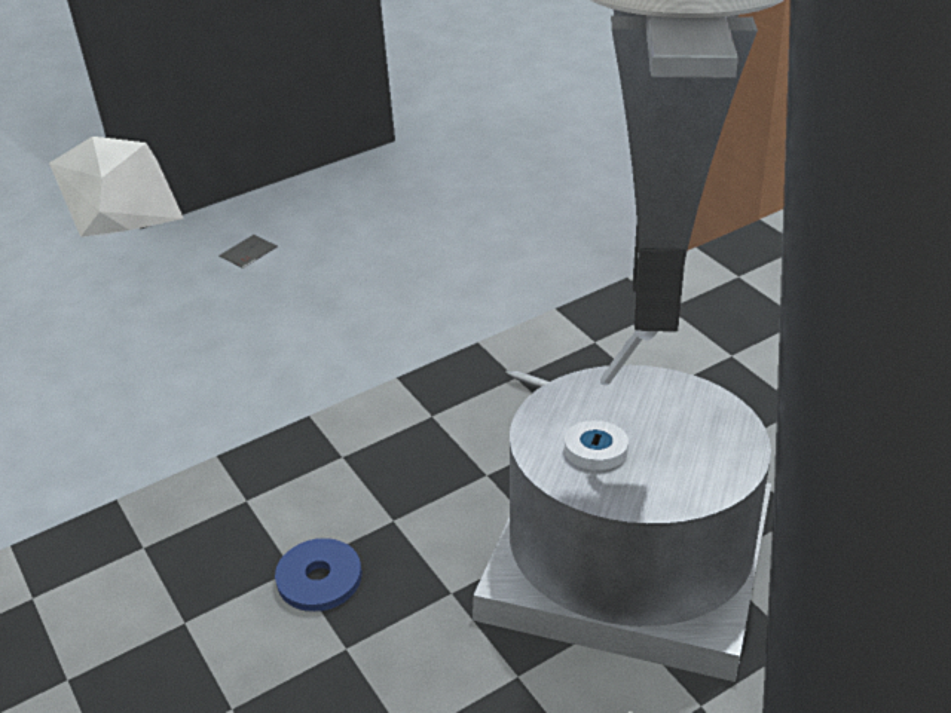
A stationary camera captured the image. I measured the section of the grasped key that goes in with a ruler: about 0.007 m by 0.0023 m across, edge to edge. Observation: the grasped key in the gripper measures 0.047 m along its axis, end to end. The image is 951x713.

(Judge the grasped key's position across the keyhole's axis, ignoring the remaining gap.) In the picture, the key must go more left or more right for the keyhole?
More left
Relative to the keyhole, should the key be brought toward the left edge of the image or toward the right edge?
It should be brought toward the left edge.
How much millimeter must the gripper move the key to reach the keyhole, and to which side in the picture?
1 mm to the left
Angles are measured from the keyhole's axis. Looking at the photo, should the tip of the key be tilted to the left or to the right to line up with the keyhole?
To the right.
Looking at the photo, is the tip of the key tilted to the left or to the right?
To the left.
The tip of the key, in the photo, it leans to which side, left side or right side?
left
